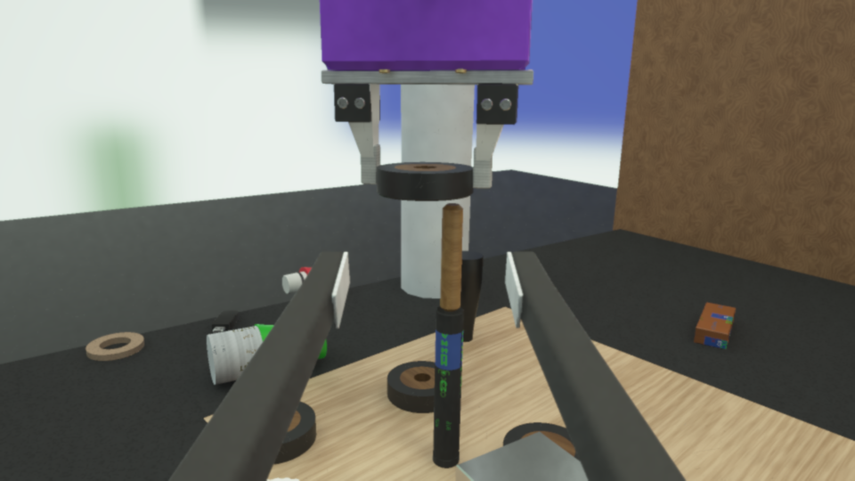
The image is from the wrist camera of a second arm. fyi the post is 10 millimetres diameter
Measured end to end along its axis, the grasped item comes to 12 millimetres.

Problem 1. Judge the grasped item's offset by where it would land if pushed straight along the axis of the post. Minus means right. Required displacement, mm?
-13 mm
